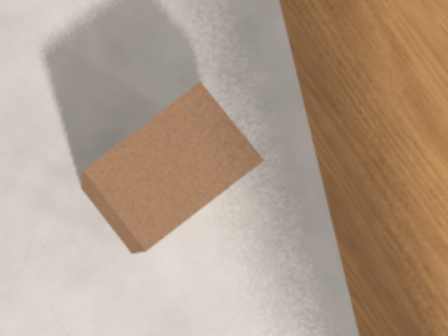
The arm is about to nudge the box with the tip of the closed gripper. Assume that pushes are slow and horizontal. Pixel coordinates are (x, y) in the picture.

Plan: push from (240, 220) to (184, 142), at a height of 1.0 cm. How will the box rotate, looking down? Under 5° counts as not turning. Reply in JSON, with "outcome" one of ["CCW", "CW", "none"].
{"outcome": "CCW"}

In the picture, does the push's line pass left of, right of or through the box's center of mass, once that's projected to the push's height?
Right of it

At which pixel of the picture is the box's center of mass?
(162, 176)

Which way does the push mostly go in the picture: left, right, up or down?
up
